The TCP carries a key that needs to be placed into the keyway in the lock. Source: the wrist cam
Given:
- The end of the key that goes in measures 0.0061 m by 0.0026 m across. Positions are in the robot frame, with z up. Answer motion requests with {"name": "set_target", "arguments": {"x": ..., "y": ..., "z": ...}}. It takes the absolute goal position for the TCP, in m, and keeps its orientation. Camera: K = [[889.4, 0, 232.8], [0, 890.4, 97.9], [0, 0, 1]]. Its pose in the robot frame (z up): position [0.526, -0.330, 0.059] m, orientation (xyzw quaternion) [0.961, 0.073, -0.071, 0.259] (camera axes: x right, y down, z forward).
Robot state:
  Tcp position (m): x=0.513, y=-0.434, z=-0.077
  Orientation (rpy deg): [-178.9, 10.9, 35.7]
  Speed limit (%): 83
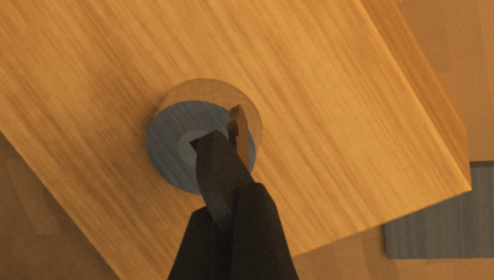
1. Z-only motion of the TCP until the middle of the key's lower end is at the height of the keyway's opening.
{"name": "set_target", "arguments": {"x": 0.513, "y": -0.434, "z": -0.086}}
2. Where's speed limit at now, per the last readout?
83%
